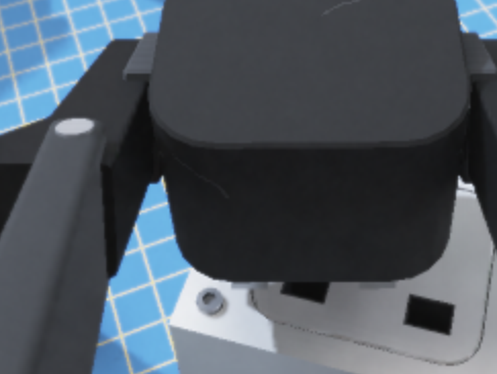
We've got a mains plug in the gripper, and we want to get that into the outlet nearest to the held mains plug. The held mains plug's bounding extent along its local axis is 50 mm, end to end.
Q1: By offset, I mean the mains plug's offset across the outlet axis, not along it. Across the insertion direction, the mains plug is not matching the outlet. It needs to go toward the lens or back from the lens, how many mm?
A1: Toward the lens, 2 mm.
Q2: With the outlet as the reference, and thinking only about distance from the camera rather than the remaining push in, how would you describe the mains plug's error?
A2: Further from the camera than the target
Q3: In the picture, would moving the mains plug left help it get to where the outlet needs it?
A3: No
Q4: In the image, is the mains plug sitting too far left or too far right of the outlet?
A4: Left
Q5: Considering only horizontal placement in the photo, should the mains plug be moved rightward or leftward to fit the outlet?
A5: It should be moved rightward.
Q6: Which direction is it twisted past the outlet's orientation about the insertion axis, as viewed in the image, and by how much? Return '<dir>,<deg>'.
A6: counterclockwise,15.3
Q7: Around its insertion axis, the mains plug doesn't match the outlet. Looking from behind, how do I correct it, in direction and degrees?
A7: Clockwise by 15.3°
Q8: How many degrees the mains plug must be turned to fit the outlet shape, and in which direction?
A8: 15.3° clockwise
